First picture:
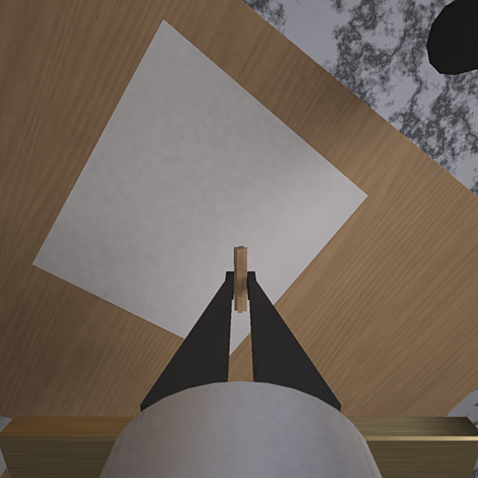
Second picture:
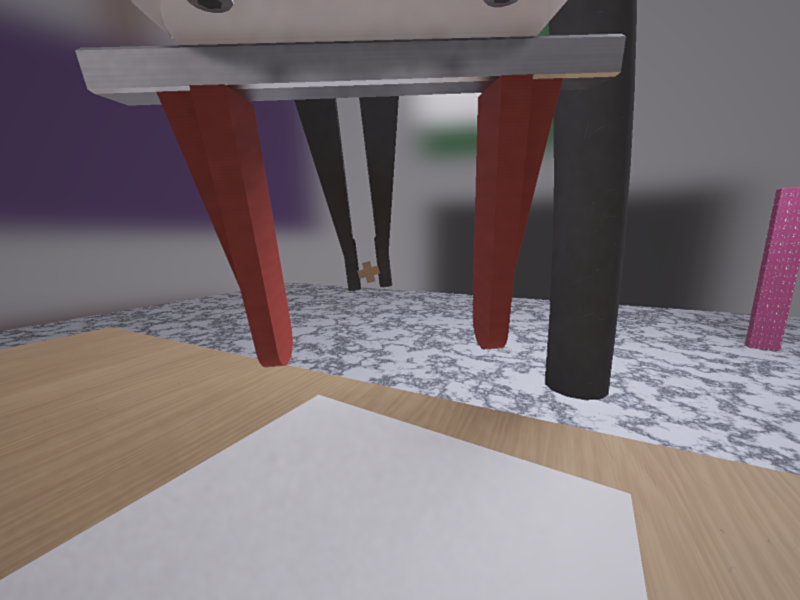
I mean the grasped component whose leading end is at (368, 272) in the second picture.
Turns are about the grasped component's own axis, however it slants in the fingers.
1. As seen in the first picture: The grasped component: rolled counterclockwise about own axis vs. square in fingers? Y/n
no
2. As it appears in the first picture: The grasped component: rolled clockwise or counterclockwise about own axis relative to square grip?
clockwise
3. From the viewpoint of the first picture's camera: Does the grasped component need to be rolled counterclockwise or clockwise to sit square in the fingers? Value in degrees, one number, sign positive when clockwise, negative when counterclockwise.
-8
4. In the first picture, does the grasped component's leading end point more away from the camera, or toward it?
away
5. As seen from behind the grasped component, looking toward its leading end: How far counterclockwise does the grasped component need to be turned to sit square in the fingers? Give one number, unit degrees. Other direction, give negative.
+8
